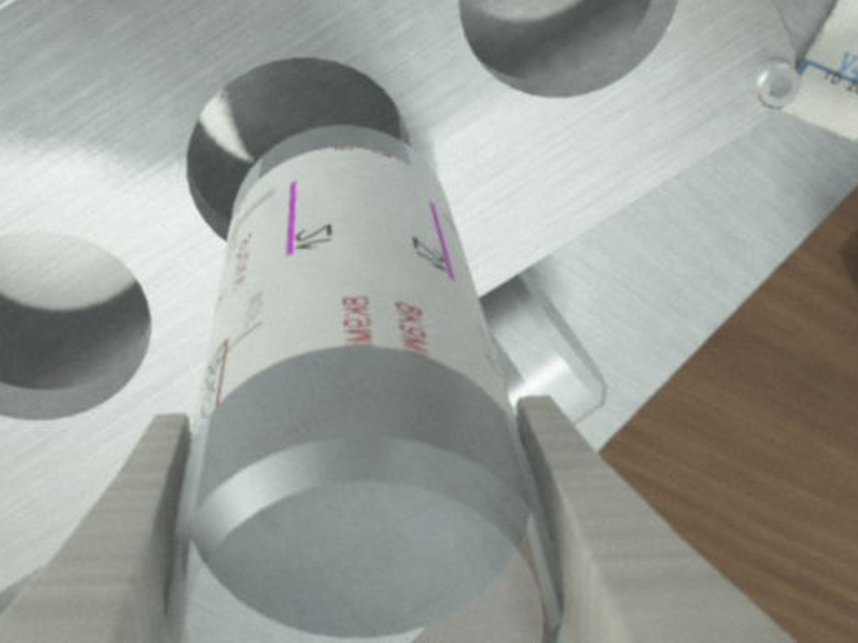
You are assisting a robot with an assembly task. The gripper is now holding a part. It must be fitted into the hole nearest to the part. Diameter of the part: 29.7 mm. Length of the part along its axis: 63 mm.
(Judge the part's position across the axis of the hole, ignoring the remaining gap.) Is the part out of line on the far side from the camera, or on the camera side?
On the far side from the camera, 7.5 mm.
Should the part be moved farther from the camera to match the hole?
No
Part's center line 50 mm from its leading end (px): (356, 492)
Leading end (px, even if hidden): (341, 221)
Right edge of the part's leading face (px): (432, 199)
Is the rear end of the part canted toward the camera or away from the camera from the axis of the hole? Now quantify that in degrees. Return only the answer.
Toward, 5°
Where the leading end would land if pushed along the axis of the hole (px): (335, 202)
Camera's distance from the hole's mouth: 13.3 cm
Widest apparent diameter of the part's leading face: 186 px
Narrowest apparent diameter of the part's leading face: 169 px
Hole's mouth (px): (299, 163)
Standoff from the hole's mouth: 5.1 mm
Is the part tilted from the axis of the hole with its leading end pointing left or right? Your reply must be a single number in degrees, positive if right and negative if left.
6
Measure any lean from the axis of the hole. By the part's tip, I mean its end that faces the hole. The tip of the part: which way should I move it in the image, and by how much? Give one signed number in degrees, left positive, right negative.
6°
